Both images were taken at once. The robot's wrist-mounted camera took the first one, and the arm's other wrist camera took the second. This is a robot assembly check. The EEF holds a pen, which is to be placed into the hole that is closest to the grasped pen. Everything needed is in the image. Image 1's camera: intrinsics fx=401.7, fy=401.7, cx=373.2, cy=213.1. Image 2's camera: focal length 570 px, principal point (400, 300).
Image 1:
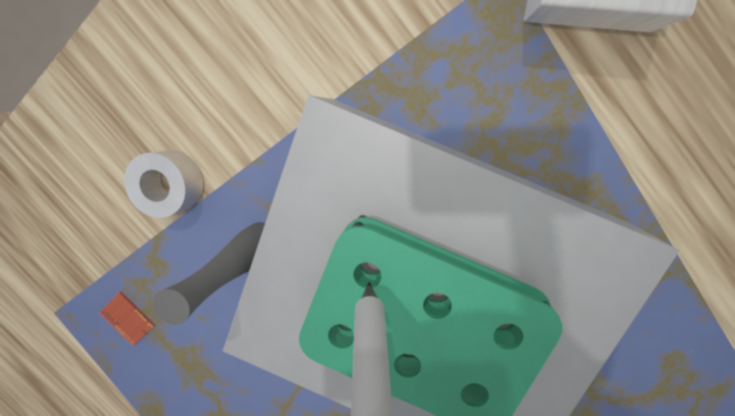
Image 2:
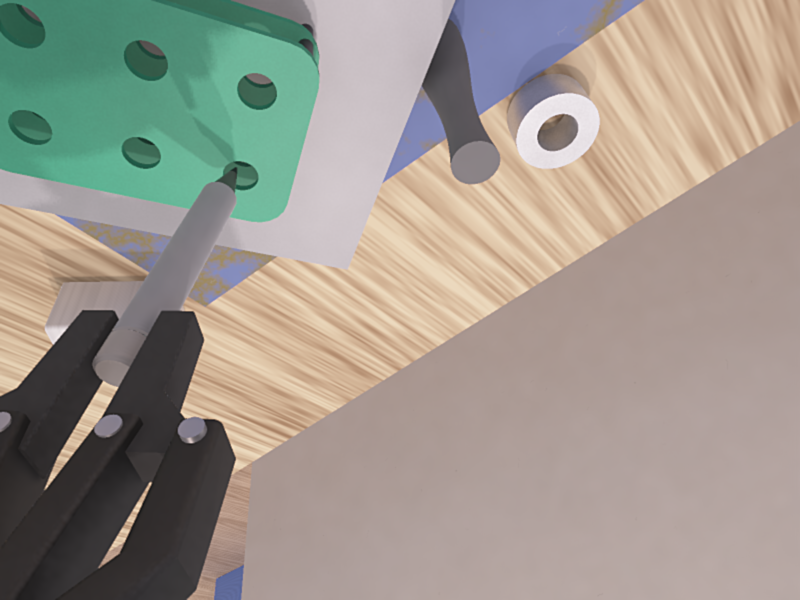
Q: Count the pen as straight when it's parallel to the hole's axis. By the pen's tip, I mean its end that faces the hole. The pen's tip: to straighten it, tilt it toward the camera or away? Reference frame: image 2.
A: Toward, by 3°.

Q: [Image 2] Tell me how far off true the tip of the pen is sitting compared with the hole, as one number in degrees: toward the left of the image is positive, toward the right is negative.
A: -11°

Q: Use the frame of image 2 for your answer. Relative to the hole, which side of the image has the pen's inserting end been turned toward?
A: Right

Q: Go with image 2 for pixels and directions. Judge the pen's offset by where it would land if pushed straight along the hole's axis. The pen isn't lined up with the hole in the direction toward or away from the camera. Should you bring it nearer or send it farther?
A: Farther

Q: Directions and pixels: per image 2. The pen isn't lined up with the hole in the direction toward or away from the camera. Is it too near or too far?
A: Too near

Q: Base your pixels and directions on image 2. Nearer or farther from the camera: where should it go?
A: farther

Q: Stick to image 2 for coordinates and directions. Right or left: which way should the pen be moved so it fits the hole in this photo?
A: right

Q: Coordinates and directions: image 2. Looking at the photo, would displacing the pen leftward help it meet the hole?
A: No

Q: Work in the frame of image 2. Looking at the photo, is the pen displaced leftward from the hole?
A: Yes
